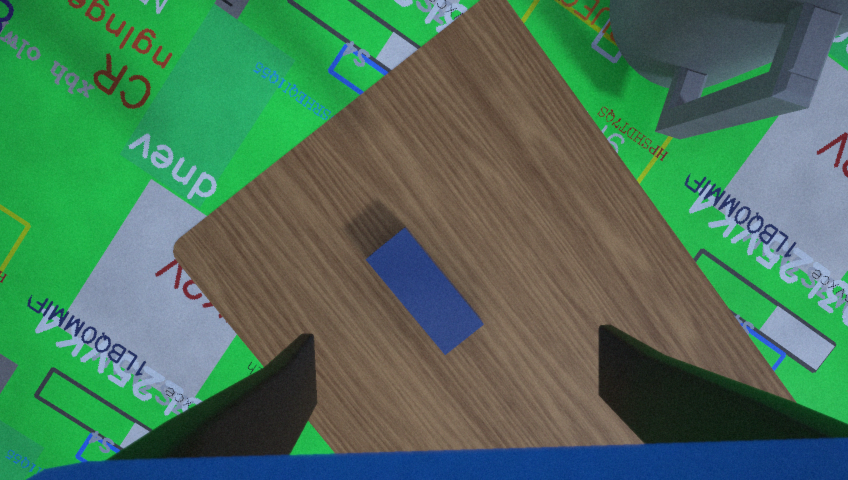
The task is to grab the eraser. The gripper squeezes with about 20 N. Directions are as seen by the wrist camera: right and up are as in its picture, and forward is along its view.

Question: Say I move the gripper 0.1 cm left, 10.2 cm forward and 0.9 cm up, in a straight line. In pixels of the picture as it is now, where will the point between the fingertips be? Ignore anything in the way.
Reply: (441, 296)

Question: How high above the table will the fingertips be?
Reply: -1.6 cm

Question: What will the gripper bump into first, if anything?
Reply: The table

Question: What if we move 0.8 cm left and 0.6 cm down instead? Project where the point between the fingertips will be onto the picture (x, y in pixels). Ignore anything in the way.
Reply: (431, 384)

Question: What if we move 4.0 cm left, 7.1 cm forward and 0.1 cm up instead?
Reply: (362, 322)

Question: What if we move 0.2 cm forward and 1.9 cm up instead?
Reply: (456, 303)

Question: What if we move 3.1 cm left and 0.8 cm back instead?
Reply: (353, 372)
